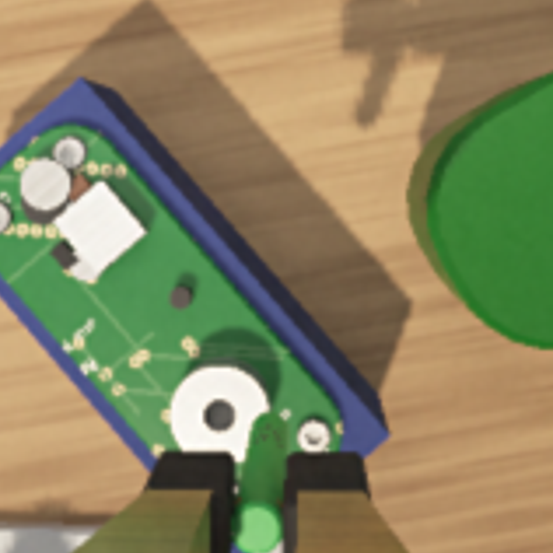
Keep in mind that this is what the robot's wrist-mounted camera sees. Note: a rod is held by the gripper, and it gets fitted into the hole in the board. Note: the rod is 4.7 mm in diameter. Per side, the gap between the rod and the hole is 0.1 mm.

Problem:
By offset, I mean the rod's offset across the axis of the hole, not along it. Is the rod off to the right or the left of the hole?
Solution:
It's off to the right.

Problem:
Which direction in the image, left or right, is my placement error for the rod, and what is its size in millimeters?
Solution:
Right, 8 mm

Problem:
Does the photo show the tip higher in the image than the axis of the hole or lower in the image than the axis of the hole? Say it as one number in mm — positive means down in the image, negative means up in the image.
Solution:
-5

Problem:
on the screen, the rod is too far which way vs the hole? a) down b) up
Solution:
b

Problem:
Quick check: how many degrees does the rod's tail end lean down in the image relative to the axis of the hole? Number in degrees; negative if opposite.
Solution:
0.7

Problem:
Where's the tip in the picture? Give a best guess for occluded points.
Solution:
[269, 429]

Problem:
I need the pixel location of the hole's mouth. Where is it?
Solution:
[219, 416]

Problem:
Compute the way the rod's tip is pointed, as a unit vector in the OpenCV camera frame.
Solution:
[0.00, 0.01, 1.00]

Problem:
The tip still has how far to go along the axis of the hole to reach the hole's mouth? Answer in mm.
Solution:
Can't tell exactly when looking along the axis: about 21 to 38 mm. A look from the side would settle it.

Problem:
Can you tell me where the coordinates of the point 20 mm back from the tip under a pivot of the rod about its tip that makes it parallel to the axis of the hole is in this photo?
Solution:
[261, 480]

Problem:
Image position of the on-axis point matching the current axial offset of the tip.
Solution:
[198, 472]

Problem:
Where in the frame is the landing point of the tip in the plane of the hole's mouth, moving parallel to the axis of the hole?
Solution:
[277, 381]
